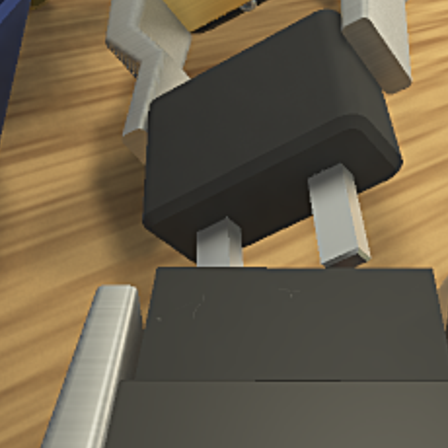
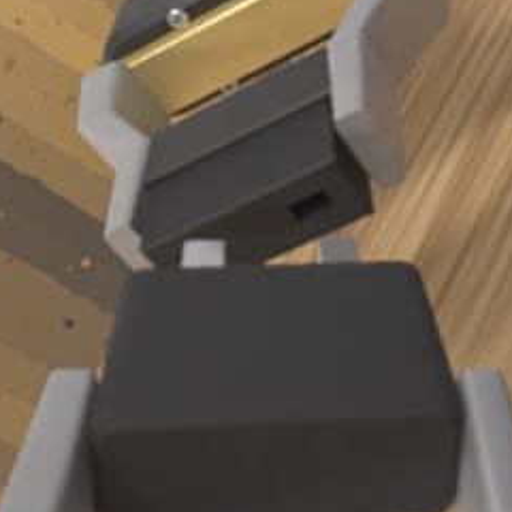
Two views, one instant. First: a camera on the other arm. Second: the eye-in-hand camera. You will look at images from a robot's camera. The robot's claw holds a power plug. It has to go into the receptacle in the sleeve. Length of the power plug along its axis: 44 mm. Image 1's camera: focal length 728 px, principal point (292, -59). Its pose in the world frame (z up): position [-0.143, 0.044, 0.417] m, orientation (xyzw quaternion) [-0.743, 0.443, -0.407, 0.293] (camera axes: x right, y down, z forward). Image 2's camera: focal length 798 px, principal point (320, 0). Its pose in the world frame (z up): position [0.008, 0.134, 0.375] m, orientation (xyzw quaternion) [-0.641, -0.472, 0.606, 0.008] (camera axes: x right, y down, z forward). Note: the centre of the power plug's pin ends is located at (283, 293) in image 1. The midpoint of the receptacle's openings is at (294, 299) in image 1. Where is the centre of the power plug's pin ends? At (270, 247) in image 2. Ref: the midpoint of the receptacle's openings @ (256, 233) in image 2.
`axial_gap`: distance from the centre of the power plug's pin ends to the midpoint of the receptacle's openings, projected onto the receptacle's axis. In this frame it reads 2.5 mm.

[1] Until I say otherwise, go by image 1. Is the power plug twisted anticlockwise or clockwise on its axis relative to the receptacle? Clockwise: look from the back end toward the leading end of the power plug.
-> Clockwise
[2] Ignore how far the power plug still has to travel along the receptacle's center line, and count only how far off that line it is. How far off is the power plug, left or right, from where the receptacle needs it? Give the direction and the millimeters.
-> 1.7 mm left
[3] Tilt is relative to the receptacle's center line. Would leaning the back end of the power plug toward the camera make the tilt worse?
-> Yes
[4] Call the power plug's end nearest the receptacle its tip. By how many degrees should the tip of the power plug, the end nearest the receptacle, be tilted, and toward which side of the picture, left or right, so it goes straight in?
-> 7° to the left
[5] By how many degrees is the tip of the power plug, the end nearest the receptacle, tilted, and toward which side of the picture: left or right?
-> 7° to the right
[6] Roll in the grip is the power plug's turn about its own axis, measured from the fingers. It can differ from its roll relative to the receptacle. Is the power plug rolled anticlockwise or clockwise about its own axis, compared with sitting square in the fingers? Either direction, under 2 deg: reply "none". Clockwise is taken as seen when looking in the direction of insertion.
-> none
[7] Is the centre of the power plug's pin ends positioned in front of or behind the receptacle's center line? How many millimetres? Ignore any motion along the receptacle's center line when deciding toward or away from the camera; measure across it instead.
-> Behind, 2.1 mm
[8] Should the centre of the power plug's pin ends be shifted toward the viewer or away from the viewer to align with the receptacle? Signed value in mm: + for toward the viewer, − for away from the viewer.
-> 2.1
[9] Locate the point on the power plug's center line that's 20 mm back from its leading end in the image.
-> (270, 180)
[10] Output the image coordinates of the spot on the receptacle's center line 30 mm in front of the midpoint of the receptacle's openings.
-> (294, 150)
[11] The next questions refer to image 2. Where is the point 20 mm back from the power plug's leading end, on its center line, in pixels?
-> (274, 330)
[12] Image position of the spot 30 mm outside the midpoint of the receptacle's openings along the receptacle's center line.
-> (250, 392)
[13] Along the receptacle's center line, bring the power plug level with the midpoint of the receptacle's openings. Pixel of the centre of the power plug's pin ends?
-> (271, 237)
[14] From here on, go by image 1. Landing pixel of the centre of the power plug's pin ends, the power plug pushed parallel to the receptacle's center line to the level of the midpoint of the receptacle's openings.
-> (282, 308)
